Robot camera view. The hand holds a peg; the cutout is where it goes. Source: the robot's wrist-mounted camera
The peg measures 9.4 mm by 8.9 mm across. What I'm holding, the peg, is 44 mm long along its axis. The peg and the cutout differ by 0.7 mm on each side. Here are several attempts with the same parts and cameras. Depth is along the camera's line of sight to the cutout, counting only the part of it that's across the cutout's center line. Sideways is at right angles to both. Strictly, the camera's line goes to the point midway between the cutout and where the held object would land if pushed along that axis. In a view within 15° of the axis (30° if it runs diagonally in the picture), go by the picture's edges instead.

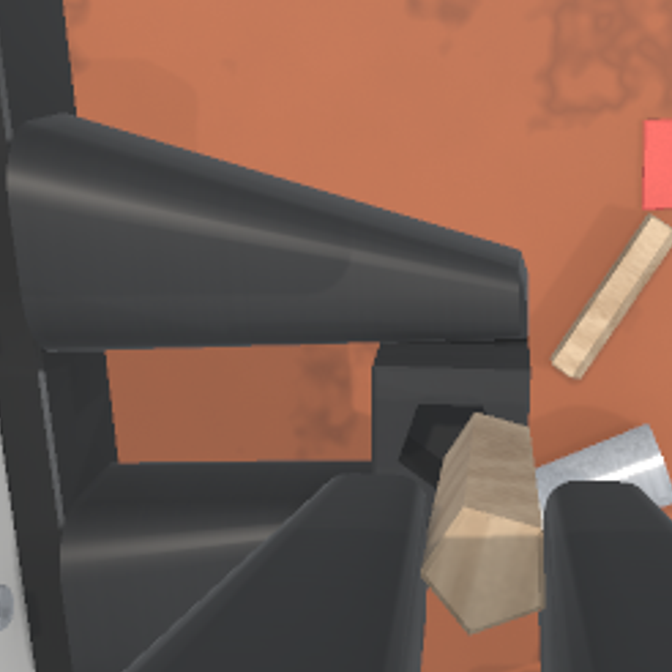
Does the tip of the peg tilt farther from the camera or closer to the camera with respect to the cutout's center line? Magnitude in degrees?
8.7 deg farther
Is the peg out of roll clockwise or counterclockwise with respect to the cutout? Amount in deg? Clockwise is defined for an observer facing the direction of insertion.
14.0 deg clockwise
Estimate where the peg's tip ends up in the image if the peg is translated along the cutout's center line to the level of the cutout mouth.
(492, 446)
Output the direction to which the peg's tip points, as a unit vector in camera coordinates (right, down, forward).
[0.01, -0.13, 0.99]

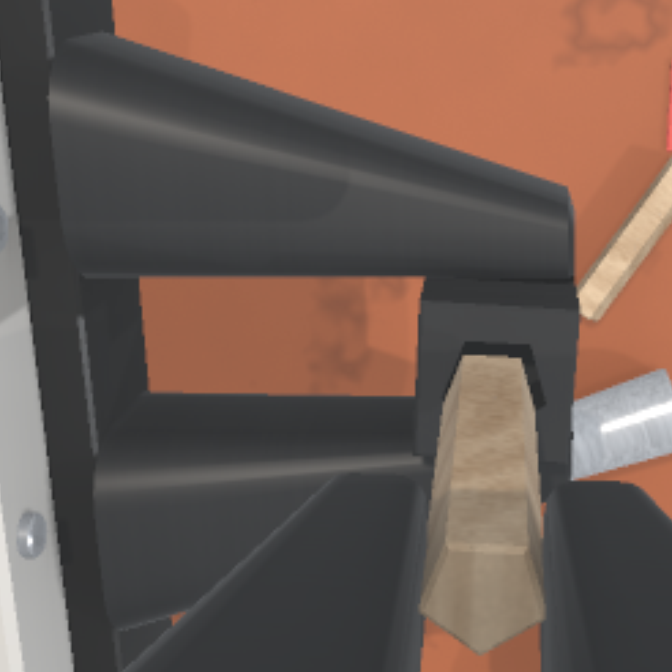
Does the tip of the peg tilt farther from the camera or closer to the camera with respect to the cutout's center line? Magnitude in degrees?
0.0 deg
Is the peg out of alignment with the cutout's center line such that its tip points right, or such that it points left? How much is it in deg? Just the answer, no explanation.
0.2 deg left
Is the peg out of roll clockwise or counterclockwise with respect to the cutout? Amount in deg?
0.0 deg
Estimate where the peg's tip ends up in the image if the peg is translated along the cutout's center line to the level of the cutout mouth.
(490, 384)
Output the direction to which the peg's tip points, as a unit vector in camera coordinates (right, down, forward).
[0.01, -0.32, 0.95]

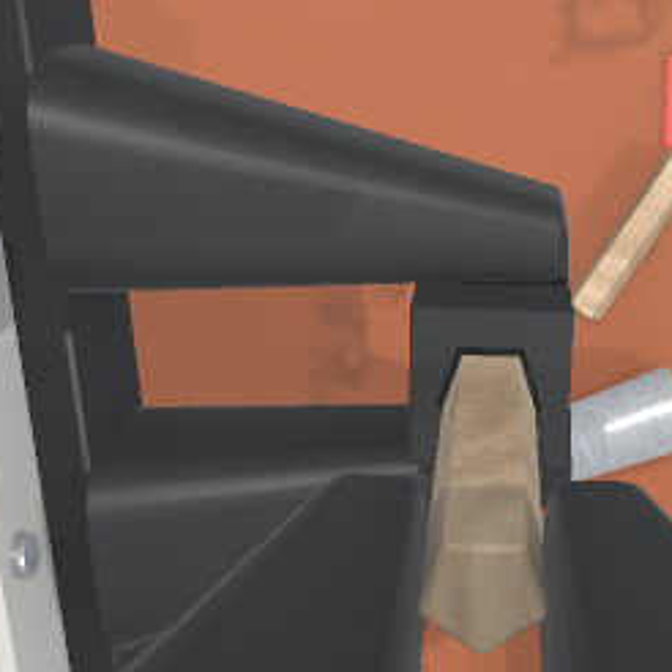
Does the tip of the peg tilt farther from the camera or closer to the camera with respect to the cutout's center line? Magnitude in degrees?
0.0 deg
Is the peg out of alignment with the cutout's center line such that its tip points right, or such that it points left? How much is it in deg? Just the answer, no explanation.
0.0 deg
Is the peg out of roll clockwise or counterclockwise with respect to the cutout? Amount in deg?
0.0 deg
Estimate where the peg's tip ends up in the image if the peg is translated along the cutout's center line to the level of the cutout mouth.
(489, 391)
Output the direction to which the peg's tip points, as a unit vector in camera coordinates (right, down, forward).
[0.01, -0.32, 0.95]

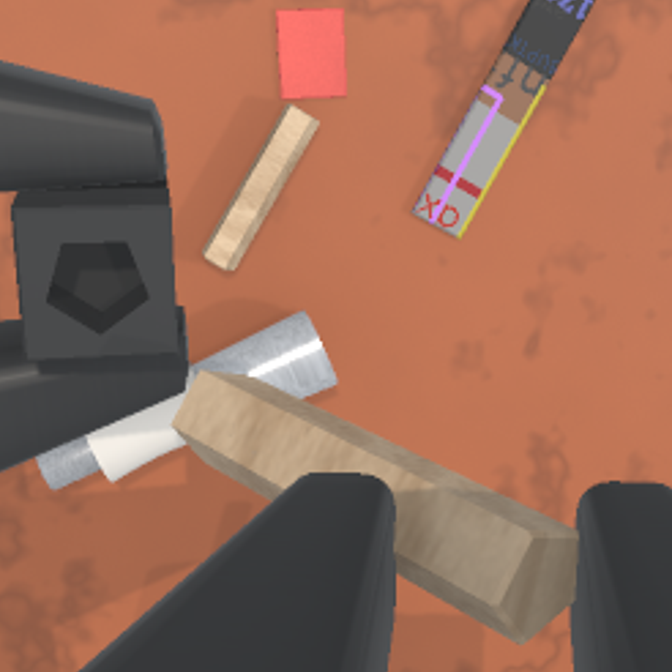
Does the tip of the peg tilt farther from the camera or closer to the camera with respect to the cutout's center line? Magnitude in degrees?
1.1 deg closer
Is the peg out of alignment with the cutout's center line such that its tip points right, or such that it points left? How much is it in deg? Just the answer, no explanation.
28.7 deg left
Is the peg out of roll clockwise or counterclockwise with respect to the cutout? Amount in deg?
17.7 deg clockwise
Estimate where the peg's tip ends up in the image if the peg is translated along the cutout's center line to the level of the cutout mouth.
(200, 335)
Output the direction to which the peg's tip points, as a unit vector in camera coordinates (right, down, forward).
[-0.69, -0.27, 0.68]

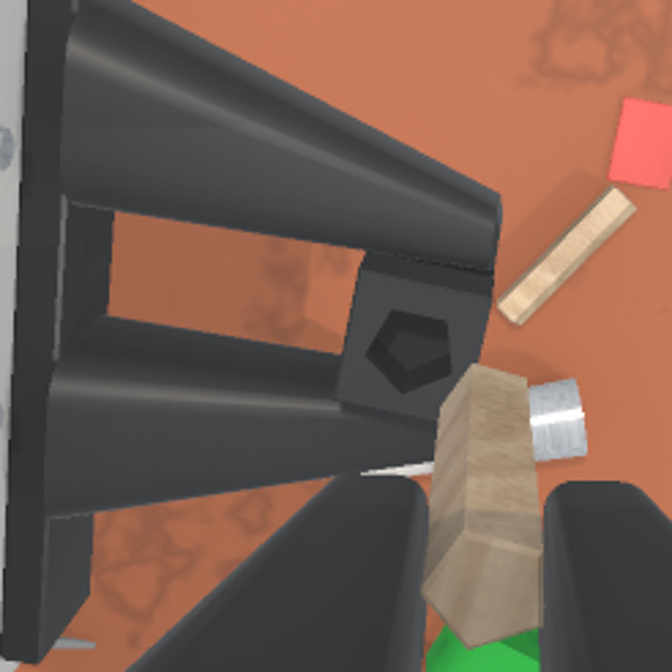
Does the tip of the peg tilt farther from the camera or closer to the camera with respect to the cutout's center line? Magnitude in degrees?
2.1 deg farther
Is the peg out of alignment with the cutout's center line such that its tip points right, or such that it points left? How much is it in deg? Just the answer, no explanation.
0.2 deg left
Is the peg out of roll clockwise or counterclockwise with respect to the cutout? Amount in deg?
4.1 deg clockwise
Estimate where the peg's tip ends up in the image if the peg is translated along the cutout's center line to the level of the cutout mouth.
(490, 335)
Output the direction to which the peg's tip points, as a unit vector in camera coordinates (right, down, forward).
[0.00, -0.28, 0.96]

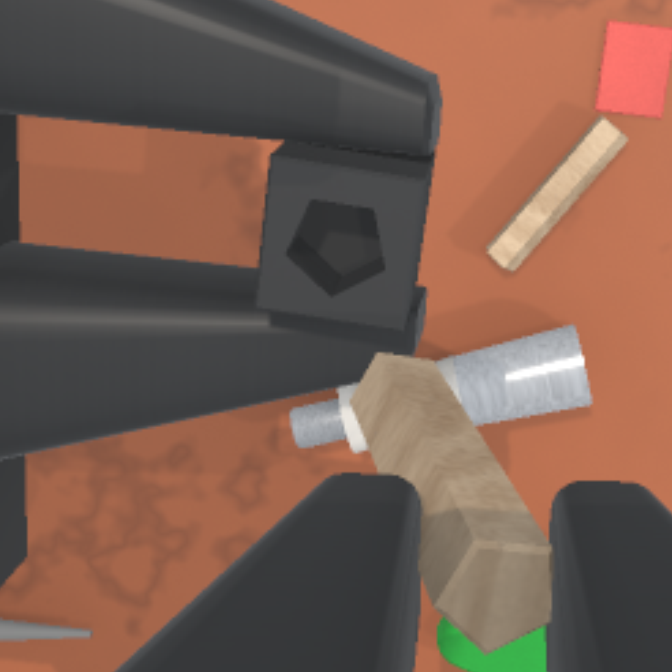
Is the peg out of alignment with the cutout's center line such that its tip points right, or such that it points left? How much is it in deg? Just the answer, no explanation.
13.8 deg left
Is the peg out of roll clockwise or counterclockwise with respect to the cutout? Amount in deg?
4.1 deg clockwise
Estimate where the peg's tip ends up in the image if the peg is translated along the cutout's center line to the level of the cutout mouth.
(406, 354)
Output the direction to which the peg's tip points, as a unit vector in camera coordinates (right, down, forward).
[-0.24, -0.32, 0.92]

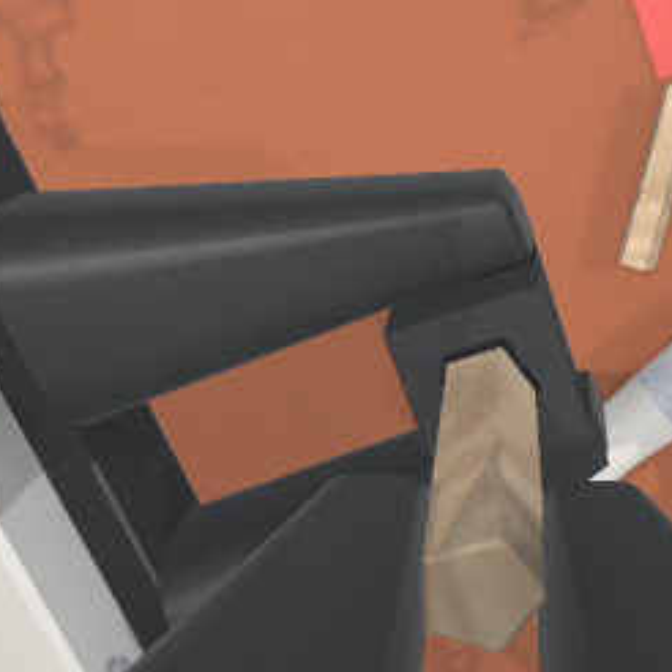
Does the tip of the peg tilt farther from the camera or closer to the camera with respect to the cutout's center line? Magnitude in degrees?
0.0 deg
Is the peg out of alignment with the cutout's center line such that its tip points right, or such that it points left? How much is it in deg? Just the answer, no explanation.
0.1 deg right
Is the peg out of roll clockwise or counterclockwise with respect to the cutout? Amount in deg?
0.0 deg
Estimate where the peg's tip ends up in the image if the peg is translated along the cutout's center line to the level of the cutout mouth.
(486, 387)
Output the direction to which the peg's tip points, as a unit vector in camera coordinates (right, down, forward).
[0.01, -0.33, 0.95]
